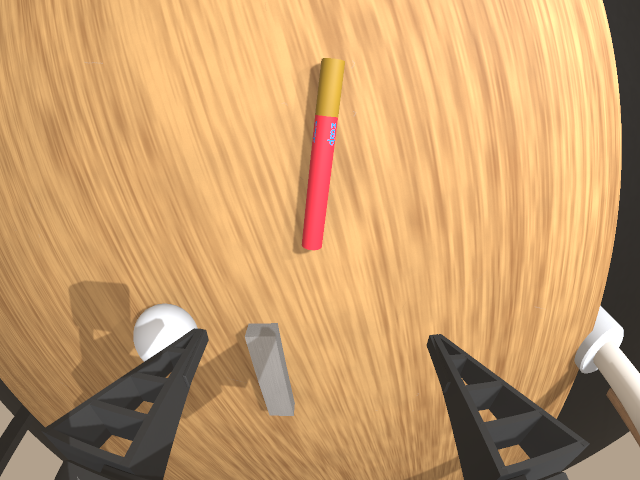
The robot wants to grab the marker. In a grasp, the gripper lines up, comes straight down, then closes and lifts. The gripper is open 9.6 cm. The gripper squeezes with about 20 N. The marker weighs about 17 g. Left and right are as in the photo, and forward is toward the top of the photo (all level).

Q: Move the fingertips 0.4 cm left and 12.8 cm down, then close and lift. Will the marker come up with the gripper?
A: Yes.

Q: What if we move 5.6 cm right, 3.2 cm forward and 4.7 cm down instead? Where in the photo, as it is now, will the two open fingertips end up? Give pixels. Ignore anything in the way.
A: (335, 225) and (504, 231)

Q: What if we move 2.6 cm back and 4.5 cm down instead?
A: (238, 318) and (399, 321)

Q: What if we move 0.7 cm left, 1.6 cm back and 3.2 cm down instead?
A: (217, 317) and (394, 322)

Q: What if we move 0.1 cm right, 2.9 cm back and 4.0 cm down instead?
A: (239, 326) and (402, 329)
